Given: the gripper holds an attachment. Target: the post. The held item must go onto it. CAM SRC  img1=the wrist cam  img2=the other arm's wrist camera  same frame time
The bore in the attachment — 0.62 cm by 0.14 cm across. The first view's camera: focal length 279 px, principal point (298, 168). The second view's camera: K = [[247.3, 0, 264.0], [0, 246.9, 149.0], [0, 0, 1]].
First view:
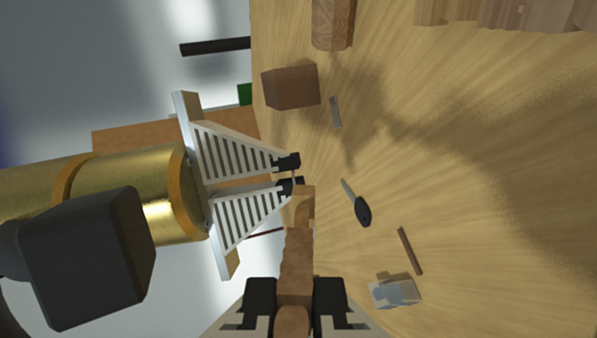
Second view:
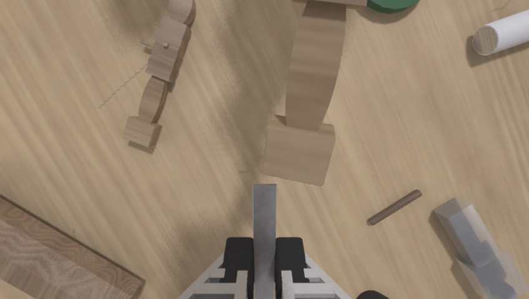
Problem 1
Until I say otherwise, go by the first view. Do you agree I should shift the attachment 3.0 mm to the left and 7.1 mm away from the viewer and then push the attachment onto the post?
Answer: No. That move goes the wrong way. Swing the attachment's back end 6.8 deg to the right and 6.7 deg toward the viewer, pivoting on its leading end. Twist it 11.1 deg anticlockwise, as seen from its back end. Move the attachment 3.0 mm to the left and 7.1 mm toward the viewer. Then guide it straight on.
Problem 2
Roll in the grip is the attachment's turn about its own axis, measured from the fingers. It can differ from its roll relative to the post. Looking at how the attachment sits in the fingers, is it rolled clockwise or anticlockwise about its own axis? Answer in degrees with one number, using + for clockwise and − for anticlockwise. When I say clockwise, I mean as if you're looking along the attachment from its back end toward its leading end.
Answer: -0.1
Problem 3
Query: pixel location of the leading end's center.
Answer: (304, 199)
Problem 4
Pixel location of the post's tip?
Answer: (294, 184)
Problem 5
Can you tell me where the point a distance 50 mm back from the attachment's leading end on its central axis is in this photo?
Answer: (297, 274)
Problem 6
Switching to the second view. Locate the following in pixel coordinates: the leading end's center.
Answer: (293, 170)
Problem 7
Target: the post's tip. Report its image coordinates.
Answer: (264, 184)
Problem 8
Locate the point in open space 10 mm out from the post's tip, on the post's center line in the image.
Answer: (264, 144)
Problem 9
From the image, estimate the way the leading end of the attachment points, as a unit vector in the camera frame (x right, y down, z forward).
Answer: [-0.11, 0.89, 0.45]
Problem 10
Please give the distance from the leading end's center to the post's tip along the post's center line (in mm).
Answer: 2.4 mm
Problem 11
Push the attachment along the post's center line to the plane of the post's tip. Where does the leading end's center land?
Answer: (293, 179)
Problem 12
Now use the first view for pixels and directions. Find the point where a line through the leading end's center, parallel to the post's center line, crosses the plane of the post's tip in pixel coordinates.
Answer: (303, 198)
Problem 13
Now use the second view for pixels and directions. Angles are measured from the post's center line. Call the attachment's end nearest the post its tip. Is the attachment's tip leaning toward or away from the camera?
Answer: It's leaning away from the camera.
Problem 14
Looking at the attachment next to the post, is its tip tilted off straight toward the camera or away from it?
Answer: Its tip is tilted off away from the camera.
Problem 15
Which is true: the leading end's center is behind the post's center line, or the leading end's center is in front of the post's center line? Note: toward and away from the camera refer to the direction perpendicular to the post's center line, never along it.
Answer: behind
